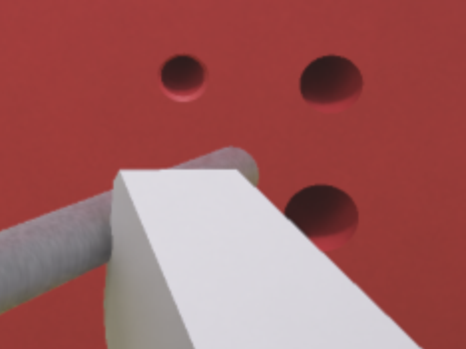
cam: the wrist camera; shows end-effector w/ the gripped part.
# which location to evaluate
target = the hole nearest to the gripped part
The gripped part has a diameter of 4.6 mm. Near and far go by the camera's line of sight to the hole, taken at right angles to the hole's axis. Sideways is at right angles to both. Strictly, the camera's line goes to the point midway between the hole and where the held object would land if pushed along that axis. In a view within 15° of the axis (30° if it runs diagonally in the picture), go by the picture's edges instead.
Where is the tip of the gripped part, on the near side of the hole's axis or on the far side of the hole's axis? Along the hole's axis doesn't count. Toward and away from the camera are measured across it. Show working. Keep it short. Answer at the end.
Tip at x=234, y=172, hole at x=183, y=77
Gap along the axis ≈ 20.2 mm
Pushed straight in, it lands at x=202, y=89
Its miss has a component of 17.4 px to the far side
Scale that way ≈ 8.58 px/mm
Offset = 17.4 / 8.58 = 2.0 mm
Answer: Far side
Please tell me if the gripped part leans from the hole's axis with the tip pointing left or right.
Right
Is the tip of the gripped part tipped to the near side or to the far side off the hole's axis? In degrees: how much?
Far side, 24°
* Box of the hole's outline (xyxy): [161, 57, 205, 97]
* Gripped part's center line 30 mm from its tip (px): x=68, y=242
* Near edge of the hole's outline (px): x=176, y=58
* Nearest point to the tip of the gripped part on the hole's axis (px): x=210, y=157
